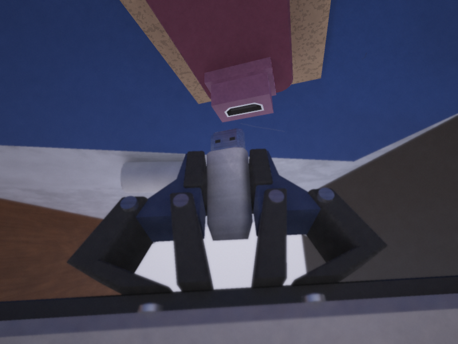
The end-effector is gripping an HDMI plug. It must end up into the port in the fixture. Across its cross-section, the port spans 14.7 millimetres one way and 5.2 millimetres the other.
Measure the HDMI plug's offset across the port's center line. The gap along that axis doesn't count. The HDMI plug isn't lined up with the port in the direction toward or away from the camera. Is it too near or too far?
Too far

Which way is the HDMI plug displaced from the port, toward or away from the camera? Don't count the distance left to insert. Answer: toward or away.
away

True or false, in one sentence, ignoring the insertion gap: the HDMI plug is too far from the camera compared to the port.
True, it is too far from the camera.

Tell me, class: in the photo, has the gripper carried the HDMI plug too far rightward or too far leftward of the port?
It has carried it too far leftward.
